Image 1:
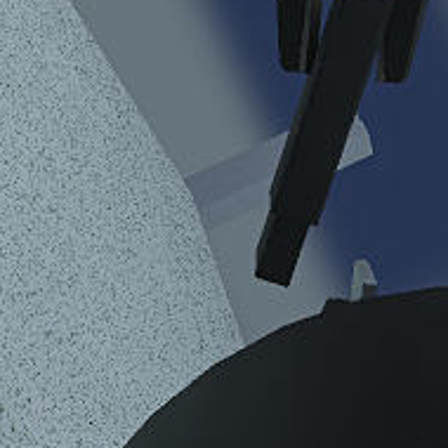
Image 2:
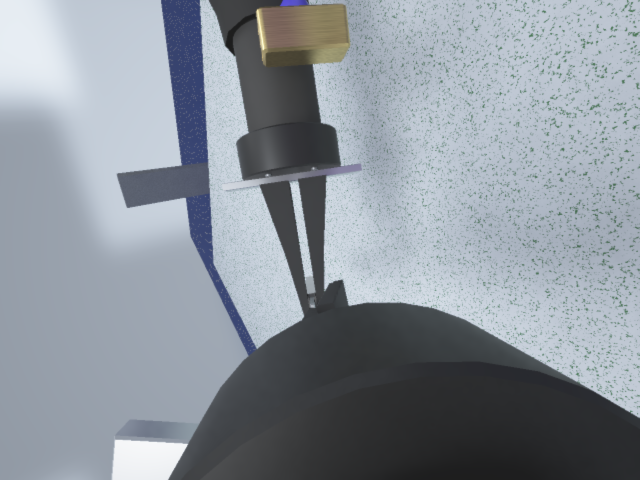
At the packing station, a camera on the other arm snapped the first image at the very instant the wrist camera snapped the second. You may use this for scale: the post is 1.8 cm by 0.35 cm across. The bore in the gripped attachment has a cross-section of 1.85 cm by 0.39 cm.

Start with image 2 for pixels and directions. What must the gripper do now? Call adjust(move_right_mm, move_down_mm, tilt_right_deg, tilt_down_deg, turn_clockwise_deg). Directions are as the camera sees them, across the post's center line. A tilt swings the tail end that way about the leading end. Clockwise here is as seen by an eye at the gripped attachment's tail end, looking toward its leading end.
adjust(-21.2, 17.3, 12, -4, 1)
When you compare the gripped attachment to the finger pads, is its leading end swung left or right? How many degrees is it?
11.7° right
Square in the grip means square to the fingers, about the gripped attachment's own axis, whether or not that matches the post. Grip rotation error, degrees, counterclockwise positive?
+18.4°
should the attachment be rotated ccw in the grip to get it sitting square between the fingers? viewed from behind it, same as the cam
no
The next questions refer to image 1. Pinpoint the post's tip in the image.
x=365, y=268
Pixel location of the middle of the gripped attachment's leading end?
x=270, y=268
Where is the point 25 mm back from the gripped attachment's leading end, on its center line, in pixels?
x=305, y=167
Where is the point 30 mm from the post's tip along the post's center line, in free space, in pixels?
x=379, y=152
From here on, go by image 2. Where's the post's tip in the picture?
x=314, y=314
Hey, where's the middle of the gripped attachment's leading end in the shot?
x=341, y=293
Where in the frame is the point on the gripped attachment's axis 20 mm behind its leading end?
x=338, y=301
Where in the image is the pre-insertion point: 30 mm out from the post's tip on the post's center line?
x=315, y=327
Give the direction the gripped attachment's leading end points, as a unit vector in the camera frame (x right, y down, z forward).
[0.17, -0.10, 0.98]
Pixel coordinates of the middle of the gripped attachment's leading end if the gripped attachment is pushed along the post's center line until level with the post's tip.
x=340, y=293
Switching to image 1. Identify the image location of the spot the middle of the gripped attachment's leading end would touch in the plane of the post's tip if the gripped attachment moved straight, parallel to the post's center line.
x=270, y=276
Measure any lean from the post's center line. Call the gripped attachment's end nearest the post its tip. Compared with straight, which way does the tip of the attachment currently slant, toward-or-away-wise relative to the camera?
Toward the camera
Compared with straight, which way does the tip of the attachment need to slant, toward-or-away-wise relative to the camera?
Away from the camera
